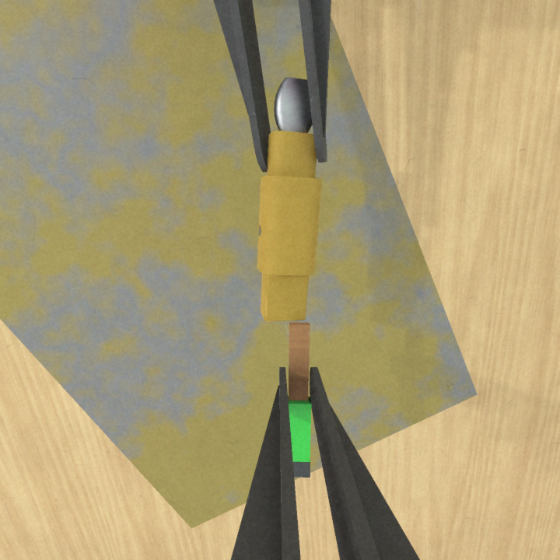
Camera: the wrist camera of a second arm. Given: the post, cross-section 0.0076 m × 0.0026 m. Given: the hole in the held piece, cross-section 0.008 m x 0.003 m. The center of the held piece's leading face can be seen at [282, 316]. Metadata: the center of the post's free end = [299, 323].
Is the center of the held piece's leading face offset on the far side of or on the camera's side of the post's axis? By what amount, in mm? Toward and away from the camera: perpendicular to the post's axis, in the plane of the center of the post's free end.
6 mm to the far side

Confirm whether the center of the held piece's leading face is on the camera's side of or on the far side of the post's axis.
Far side

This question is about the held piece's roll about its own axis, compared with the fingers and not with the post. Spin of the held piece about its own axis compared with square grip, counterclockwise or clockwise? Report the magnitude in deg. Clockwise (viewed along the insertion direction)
27.5° counterclockwise

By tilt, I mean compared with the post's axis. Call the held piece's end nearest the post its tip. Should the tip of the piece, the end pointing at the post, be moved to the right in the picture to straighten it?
Yes

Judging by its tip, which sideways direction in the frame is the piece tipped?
Left

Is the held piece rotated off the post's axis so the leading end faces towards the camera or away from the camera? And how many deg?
2.1° away

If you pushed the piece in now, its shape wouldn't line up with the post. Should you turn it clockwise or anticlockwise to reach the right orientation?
Turn it clockwise.

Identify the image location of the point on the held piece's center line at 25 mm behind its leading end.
[286, 253]

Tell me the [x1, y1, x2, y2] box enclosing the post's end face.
[289, 322, 309, 324]

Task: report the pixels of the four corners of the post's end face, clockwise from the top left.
[289, 322], [309, 322], [309, 324], [289, 324]

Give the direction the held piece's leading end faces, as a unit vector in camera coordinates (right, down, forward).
[-0.05, 0.97, 0.23]

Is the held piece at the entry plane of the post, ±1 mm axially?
Yes

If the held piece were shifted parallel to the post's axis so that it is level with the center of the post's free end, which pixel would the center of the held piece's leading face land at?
[282, 317]
